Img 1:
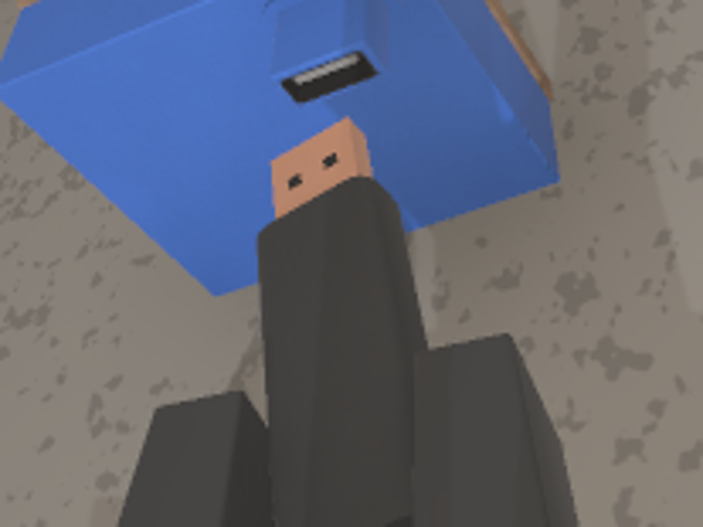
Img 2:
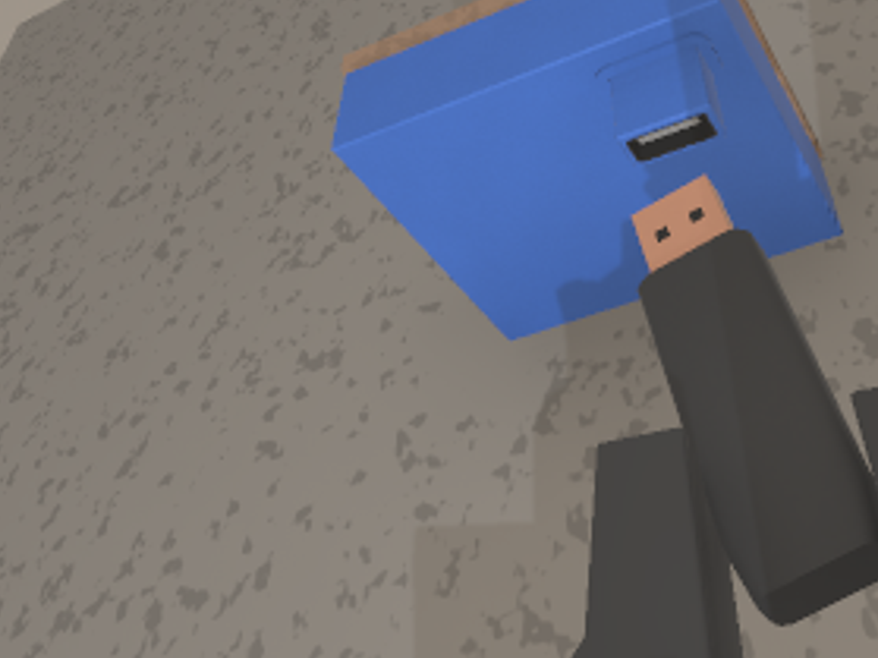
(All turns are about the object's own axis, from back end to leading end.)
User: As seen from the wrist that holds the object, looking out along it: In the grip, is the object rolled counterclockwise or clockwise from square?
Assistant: Counterclockwise
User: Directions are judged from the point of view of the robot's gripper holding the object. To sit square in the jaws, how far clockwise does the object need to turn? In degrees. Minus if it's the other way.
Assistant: +11
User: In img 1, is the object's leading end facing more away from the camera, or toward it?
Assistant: Away
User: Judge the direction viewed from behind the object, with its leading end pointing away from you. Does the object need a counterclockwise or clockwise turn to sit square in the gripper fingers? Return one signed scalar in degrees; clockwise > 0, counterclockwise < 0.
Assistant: +11
